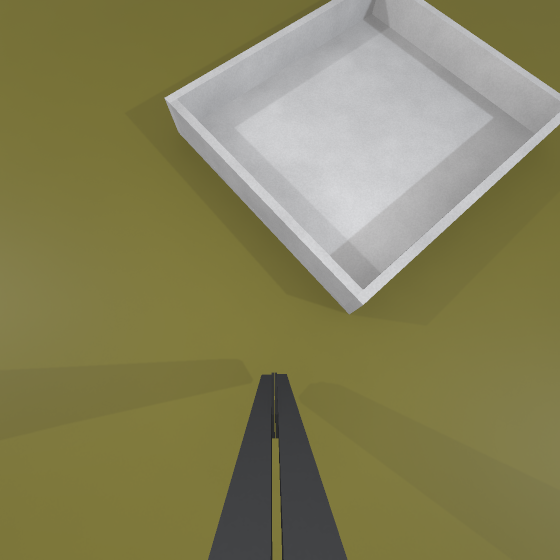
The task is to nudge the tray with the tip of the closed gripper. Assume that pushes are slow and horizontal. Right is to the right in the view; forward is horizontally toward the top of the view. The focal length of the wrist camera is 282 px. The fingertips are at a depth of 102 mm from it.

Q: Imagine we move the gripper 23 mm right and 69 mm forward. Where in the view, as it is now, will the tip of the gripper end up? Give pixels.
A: (328, 214)

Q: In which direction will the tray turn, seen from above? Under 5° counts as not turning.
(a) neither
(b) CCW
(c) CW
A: a

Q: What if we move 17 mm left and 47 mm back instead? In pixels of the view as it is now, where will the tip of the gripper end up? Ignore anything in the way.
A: (218, 540)
